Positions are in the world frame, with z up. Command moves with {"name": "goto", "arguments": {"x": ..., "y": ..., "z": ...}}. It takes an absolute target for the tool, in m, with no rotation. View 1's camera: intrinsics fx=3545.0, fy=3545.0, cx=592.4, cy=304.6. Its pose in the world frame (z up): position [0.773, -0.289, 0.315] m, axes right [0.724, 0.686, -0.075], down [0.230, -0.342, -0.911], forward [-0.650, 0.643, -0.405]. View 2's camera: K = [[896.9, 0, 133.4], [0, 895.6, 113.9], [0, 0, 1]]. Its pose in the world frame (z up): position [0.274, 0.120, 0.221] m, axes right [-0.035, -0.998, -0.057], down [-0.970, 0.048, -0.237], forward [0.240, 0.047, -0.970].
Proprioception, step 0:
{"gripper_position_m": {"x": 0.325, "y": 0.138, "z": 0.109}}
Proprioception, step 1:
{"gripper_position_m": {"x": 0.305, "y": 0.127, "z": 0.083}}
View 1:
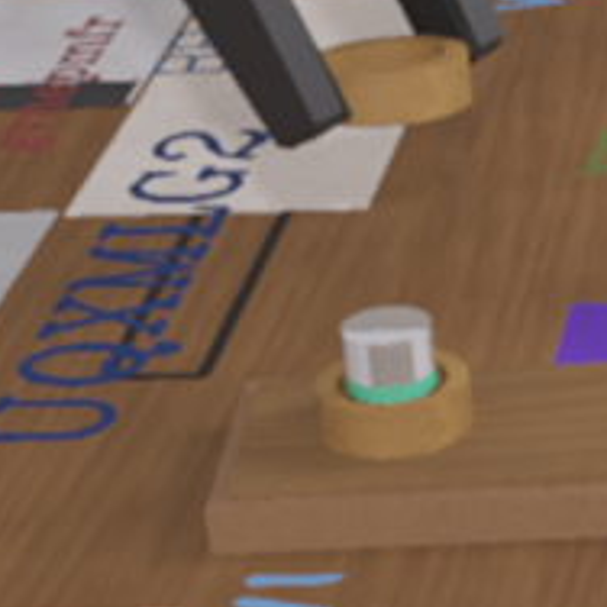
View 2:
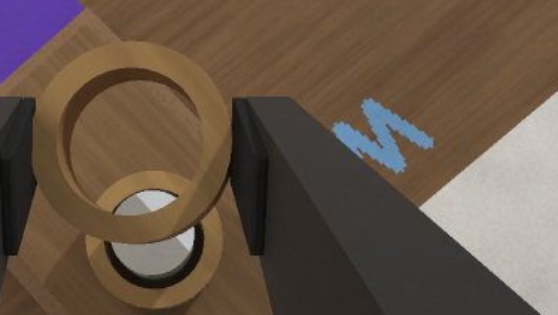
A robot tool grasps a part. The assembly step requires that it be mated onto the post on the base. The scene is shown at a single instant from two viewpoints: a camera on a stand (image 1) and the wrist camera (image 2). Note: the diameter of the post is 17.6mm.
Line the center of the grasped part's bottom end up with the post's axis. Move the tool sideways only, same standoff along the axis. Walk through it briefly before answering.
Now at {"x": 0.305, "y": 0.127, "z": 0.083}
Move by {"x": -0.008, "y": 0.000, "z": 0.000}
x: 0.305 - 0.008 = 0.297
y: 0.127 + 0.000 = 0.127
z: 0.083 + 0.000 = 0.083
Answer: {"name": "goto", "arguments": {"x": 0.297, "y": 0.127, "z": 0.083}}
